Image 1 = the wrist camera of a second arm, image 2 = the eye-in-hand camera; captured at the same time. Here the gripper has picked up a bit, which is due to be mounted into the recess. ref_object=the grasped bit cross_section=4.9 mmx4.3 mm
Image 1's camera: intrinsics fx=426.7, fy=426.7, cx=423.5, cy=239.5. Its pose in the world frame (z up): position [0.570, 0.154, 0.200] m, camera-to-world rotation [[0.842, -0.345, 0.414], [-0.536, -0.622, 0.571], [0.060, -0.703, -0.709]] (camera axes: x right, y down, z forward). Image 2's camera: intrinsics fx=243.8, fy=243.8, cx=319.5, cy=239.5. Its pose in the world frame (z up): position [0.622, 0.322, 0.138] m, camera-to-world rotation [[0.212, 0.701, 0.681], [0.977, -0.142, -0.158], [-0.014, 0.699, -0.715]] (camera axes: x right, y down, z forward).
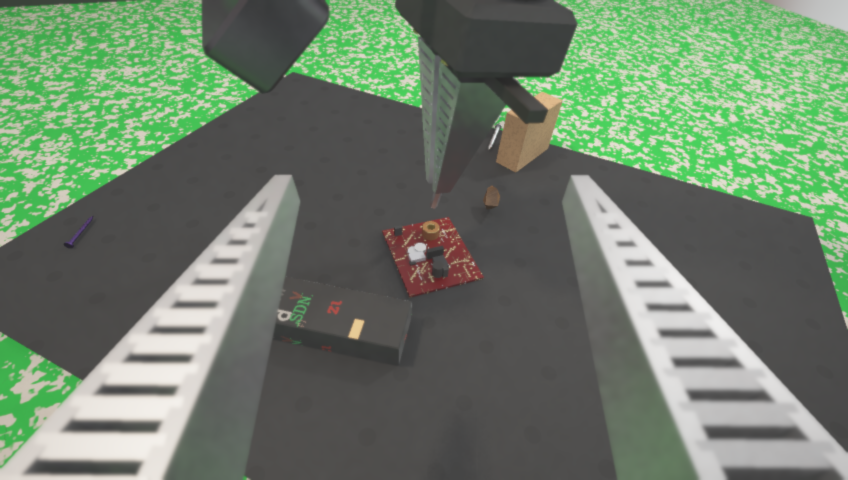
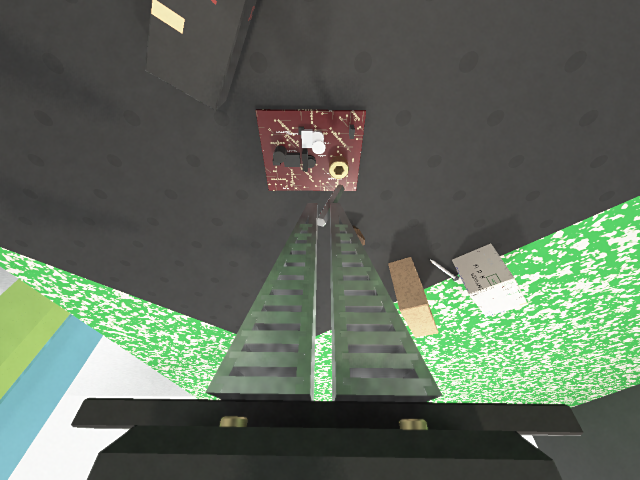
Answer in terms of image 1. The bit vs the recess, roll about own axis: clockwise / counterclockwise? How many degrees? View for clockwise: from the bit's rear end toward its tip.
Can't tell exactly from this view: somewhere between 15.0° clockwise and 14.0° counterclockwise. I'd look again from closer, or from another side.
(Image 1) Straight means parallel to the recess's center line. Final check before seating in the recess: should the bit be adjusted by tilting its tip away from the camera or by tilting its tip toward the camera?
It should be adjusted by tilting its tip 18.2° toward the camera.
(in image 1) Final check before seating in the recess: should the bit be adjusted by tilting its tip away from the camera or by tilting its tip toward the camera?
It should be adjusted by tilting its tip 18.2° toward the camera.
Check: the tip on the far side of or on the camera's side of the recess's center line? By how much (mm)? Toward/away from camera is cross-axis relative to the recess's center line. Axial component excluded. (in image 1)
0.2 mm to the far side
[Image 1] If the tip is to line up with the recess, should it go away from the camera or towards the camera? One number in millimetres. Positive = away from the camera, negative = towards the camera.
-0.2
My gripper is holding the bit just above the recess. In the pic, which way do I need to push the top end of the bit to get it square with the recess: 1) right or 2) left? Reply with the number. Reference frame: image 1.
2
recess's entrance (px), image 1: (430, 226)
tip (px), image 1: (433, 205)
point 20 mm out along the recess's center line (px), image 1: (433, 203)
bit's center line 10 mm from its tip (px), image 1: (436, 197)
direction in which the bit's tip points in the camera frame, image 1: [-0.16, 0.43, 0.89]
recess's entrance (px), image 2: (339, 170)
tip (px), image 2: (340, 188)
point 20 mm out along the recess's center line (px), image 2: (340, 189)
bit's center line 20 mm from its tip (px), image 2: (328, 209)
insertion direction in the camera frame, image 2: [0.01, -0.70, 0.72]
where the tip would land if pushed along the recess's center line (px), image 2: (339, 170)
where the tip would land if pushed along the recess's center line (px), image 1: (431, 226)
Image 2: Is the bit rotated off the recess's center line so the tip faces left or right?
right
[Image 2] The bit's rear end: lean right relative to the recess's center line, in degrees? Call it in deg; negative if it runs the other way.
-19.3
